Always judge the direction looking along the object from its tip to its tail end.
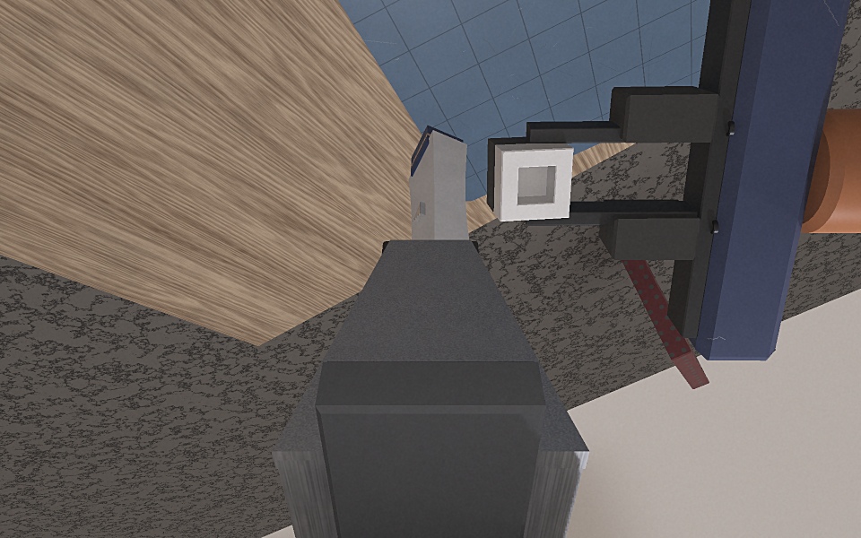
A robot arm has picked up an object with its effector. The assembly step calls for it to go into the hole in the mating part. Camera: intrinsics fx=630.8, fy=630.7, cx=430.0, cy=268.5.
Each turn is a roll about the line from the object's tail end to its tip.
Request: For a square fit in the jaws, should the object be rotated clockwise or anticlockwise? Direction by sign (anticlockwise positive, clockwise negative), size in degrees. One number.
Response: -25
